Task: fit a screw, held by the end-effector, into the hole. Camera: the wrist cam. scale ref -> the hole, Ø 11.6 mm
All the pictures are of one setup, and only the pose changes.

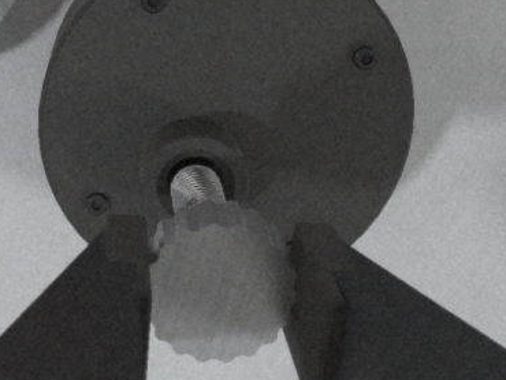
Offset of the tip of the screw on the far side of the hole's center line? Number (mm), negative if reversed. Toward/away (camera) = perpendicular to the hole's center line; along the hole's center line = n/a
0.0

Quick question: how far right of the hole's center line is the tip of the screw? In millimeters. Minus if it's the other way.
0.0

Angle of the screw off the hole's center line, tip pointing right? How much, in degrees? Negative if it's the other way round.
0
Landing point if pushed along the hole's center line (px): [195, 187]

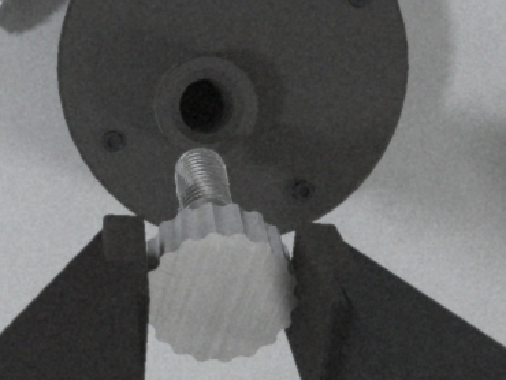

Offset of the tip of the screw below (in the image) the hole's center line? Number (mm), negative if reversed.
11.7

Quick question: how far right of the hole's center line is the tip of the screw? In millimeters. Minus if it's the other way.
-2.8

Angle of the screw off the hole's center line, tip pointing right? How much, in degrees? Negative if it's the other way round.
1
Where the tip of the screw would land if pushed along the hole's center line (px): [193, 162]

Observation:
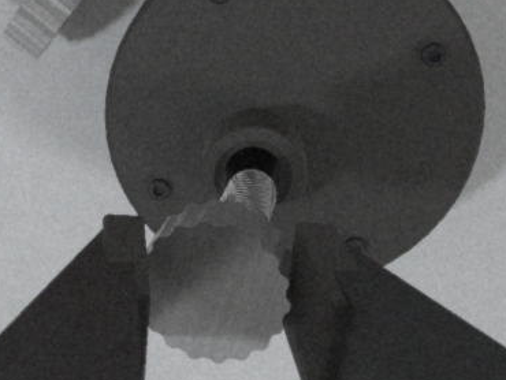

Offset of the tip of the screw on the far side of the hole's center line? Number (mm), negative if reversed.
1.7

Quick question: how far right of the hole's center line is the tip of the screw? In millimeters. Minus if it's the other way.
-0.1

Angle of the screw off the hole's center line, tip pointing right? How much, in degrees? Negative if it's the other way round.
8
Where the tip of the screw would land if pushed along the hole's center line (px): [252, 185]

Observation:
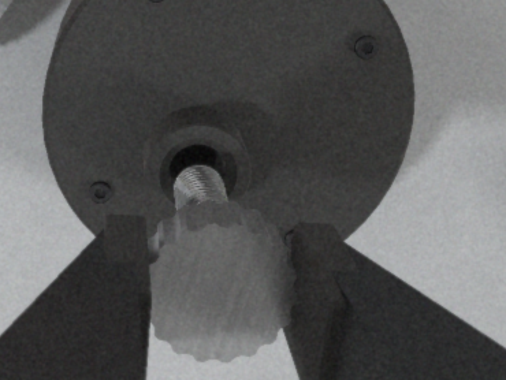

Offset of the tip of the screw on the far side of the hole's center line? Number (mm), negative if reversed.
1.5

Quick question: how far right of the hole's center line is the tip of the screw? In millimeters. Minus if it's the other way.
-0.5

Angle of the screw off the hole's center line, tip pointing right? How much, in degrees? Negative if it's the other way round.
1
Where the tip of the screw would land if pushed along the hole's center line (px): [197, 182]

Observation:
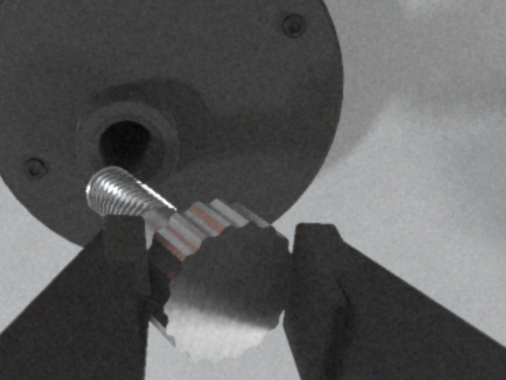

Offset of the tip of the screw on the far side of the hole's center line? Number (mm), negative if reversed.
4.1

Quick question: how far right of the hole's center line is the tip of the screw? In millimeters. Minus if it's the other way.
-3.7

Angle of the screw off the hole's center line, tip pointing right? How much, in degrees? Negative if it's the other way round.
-26
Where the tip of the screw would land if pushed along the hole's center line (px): [108, 169]

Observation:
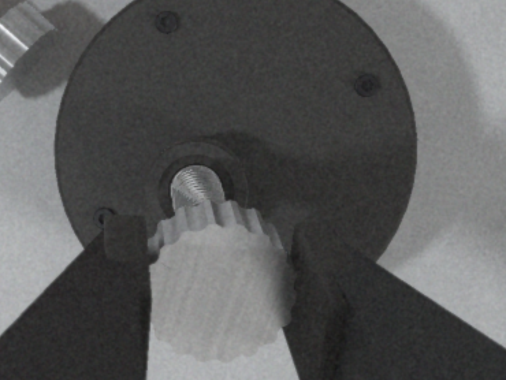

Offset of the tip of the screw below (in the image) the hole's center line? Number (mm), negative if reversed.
-1.6

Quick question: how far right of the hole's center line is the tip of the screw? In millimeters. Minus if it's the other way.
0.1

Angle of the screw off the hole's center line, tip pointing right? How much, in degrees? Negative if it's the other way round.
-6
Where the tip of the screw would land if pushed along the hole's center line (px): [196, 184]

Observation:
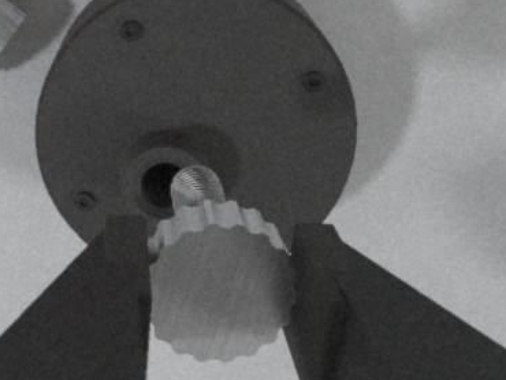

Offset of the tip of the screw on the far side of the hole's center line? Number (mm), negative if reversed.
-12.4

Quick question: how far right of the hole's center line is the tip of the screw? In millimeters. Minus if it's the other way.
6.6

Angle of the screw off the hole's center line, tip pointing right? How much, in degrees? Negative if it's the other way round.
-3
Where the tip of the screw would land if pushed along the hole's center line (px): [191, 137]
